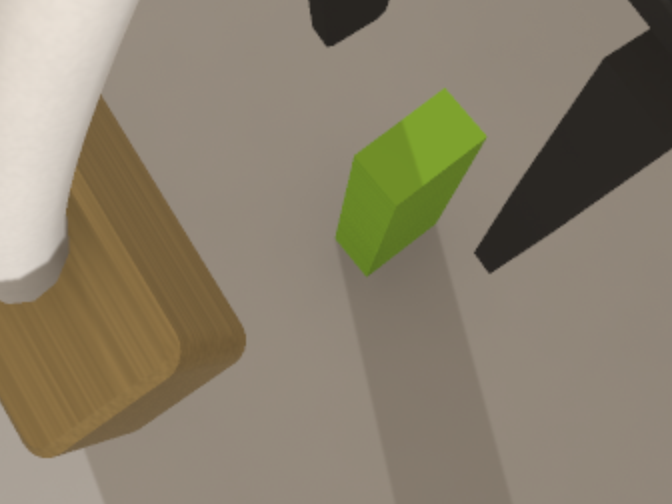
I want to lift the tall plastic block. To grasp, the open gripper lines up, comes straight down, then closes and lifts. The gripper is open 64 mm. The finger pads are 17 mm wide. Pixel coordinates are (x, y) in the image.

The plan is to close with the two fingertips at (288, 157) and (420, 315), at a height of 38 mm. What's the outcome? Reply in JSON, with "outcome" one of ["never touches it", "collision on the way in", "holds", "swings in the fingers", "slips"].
{"outcome": "holds"}
